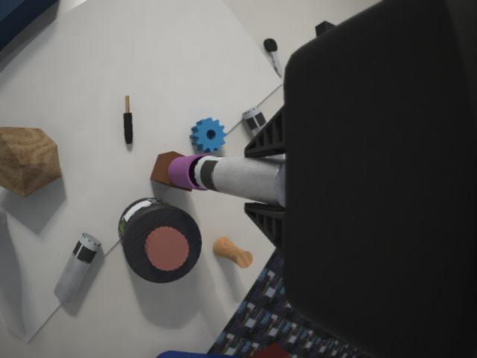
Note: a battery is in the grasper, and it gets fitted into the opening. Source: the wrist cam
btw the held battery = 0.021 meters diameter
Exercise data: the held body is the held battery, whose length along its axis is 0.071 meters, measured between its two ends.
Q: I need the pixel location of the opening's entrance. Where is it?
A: (203, 172)

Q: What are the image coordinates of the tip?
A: (208, 172)

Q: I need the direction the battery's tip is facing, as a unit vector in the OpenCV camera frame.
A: [-0.59, -0.09, 0.80]

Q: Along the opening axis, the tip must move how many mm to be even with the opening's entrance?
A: 8.9 mm

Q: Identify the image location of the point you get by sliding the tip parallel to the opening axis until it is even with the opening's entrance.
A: (203, 172)

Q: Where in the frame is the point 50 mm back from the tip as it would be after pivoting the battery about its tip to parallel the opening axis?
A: (251, 173)

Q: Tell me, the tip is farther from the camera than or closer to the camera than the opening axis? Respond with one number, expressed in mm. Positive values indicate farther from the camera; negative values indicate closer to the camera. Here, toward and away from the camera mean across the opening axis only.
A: -0.3

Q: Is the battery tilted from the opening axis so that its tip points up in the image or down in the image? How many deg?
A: up, 3°

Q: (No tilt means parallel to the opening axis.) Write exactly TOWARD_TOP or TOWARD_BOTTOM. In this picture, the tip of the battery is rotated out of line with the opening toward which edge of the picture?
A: TOWARD_TOP

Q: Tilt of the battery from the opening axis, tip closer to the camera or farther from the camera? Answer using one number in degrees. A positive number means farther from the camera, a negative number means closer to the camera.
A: -7

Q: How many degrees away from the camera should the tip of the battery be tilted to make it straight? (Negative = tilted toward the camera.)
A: 7°
